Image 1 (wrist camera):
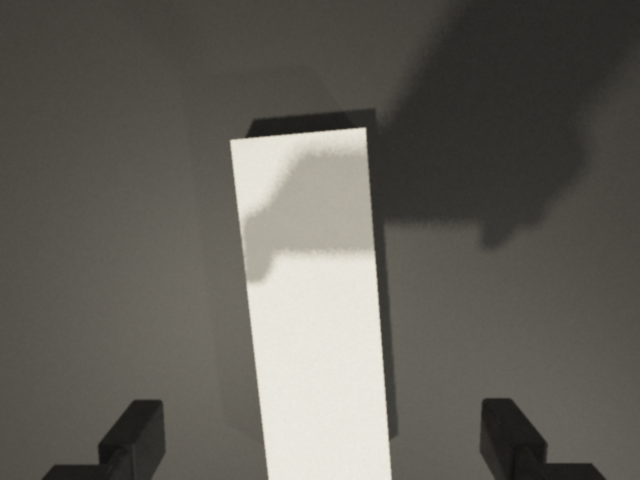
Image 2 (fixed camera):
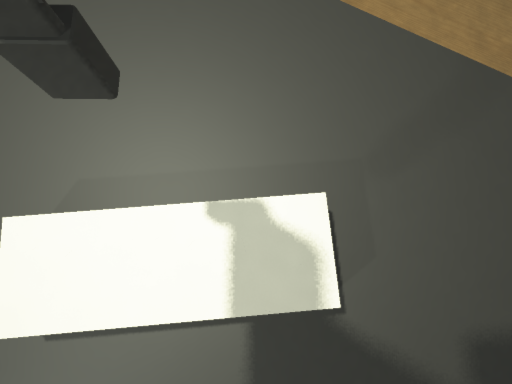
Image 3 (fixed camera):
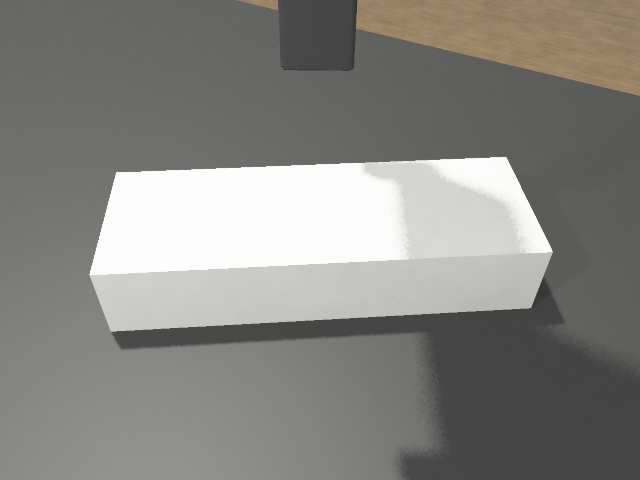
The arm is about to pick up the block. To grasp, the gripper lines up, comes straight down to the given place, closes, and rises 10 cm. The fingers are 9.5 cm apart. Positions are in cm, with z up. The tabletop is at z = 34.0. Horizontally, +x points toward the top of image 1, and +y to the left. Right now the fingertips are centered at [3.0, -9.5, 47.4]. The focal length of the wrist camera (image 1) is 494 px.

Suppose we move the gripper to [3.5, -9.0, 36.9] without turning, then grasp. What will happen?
It's held firmly, and lifts cleanly.
